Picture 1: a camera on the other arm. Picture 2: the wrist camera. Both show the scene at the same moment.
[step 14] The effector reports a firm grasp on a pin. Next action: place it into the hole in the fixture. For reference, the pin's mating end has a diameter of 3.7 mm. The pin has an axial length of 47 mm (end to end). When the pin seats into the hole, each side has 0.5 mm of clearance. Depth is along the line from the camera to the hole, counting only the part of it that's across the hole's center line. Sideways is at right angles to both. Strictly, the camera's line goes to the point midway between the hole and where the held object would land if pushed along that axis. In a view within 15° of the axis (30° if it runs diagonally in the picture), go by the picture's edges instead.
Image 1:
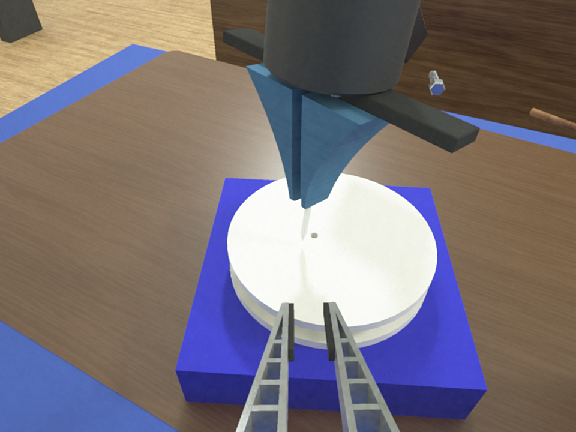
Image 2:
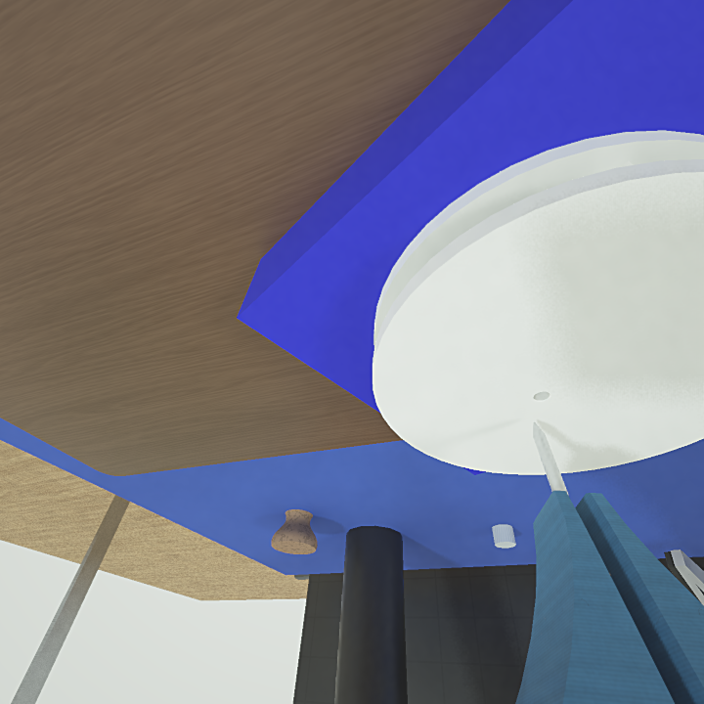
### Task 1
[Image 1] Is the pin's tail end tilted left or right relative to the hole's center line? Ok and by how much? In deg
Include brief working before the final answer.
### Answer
Tip at (302, 240)
20 mm back along its center line: (307, 212)
If it were straight, that would be at (303, 215)
The difference has a component of 3.0 px right
At about 1.88 px/mm, that's 3.0 / 1.88 = 1.6 mm
Its tail end leans asin(1.6 / 20) = 5° that way, so its tip points left
=> 5° right

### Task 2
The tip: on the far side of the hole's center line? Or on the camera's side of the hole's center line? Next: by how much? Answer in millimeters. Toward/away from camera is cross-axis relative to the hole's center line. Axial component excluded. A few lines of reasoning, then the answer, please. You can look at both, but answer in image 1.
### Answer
Image 1: tip at (302, 240), hole at (314, 235)
Image 2: tip at (534, 422), hole at (541, 396)
Let g be the gap along the axis, d the offset away from image 1's camera, and s the offset to the right in image 1
s ≈ -6.6 mm
In image 1 it looks -3.7 mm out along the axis: 0.69 g + 0.72 d + 0.01 s = -3.7
In image 2 it looks 7.4 mm out along the axis: 0.83 g - 0.55 d - 0.13 s = 7.4
Solving: g = 2.8 mm, d = -7.7 mm
=> 7.7 mm to the camera's side

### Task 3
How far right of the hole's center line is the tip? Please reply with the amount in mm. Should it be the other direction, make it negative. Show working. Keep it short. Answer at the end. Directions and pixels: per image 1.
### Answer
Tip at (302, 240), hole at (314, 235)
Gap along the axis ≈ 2.8 mm
Pushed straight in, it lands at (302, 244)
Its miss has a component of 11.5 px left
Scale that way ≈ 1.74 px/mm
Offset = 11.5 / 1.74 = 6.6 mm
=> -6.6

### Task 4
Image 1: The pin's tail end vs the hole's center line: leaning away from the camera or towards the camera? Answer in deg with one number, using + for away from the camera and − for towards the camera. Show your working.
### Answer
If it were straight, the pin would be seen about 43° from end-on
It's seen about 50° from end-on
Its tail end leans 50 - 43 = 7° away from the camera, so its tip points towards the camera
=> +7
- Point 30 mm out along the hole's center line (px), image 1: (317, 196)
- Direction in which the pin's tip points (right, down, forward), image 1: [-0.11, 0.79, 0.61]
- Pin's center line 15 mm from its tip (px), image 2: (548, 461)
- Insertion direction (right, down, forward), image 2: [0.06, -0.74, 0.66]
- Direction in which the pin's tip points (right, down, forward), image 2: [0.08, -0.65, 0.76]
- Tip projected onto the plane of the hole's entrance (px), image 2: (531, 415)
